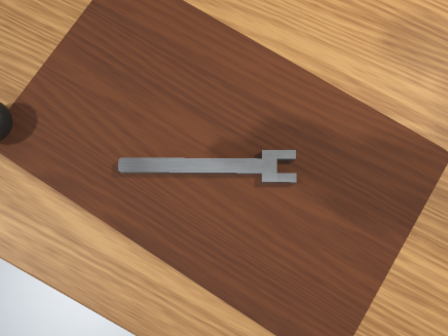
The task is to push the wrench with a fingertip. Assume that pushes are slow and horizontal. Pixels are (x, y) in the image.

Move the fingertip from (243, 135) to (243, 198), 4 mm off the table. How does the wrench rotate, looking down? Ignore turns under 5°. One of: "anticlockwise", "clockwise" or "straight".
clockwise
